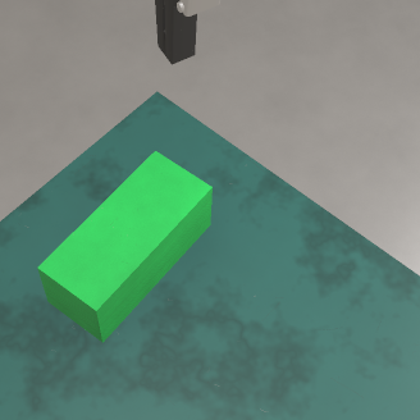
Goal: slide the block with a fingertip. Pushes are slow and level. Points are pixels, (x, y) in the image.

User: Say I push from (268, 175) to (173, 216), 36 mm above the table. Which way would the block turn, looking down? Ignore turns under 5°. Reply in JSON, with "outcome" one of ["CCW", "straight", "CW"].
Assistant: {"outcome": "straight"}
